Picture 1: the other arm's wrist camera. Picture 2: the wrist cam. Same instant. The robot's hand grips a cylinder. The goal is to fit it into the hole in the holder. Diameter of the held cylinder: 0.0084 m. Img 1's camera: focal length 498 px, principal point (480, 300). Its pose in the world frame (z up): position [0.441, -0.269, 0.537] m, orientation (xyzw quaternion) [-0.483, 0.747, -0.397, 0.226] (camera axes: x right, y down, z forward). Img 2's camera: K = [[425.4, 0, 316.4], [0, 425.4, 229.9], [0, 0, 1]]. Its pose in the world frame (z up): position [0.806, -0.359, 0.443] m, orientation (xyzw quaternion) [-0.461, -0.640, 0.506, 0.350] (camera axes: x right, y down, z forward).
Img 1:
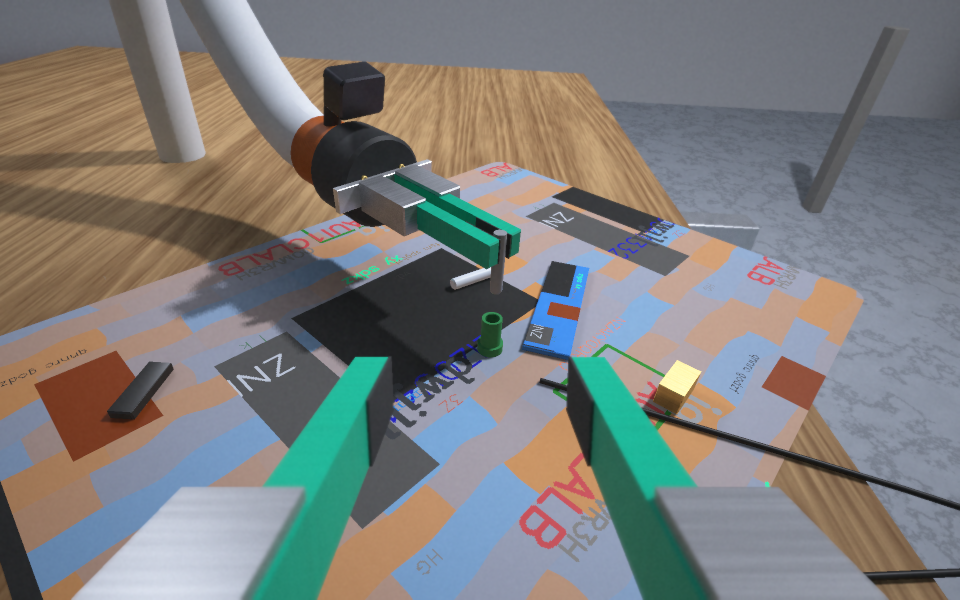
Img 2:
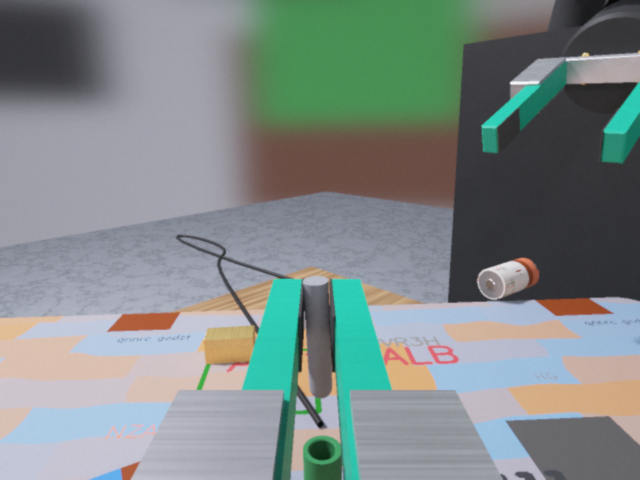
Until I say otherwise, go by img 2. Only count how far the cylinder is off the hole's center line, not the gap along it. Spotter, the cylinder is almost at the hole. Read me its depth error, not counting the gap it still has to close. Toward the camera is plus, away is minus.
-1.4 mm
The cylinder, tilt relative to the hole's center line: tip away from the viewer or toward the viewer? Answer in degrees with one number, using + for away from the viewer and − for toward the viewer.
1
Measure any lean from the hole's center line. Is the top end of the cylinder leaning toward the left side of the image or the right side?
Left side
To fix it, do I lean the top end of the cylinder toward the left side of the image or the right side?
Right side
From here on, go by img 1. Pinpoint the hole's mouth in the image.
(492, 318)
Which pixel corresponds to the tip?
(495, 293)
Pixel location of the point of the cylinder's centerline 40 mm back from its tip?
(499, 239)
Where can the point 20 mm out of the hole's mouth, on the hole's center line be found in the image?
(494, 294)
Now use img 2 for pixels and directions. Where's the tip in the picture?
(321, 396)
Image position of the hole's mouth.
(322, 449)
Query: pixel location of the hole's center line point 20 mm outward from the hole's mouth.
(321, 402)
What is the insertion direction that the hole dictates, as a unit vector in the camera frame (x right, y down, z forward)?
[0.02, 0.97, 0.24]
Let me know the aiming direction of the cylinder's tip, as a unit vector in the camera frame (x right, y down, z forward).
[0.05, 0.96, 0.27]
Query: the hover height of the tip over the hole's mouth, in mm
21.6 mm
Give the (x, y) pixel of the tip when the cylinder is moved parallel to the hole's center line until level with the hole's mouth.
(322, 446)
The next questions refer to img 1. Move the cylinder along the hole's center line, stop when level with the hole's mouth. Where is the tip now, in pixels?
(493, 319)
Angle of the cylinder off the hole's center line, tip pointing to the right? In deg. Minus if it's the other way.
0
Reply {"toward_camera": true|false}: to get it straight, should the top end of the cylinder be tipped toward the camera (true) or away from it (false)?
{"toward_camera": true}
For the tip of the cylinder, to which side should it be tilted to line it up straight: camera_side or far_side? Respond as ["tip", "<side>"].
["tip", "far_side"]
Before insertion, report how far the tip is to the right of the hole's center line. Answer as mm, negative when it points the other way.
1.1
